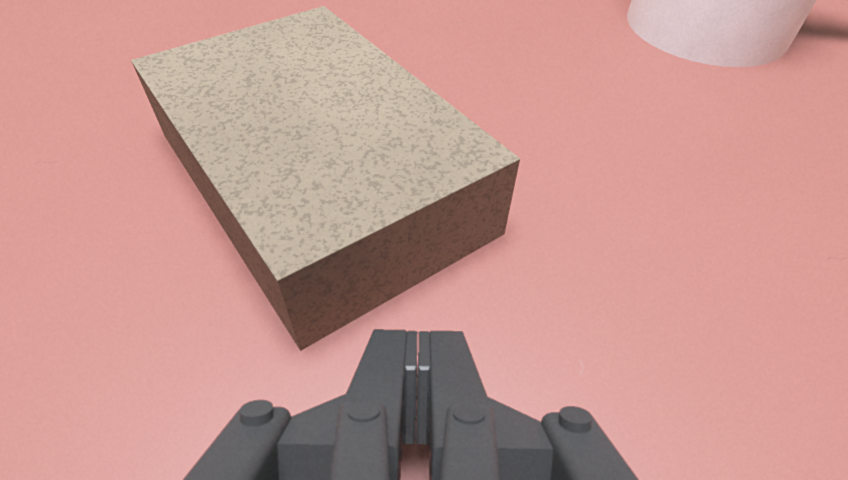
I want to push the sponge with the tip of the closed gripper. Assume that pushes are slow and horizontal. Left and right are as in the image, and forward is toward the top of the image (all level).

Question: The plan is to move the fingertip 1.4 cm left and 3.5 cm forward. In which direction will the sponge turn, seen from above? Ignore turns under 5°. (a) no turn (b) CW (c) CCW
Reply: a
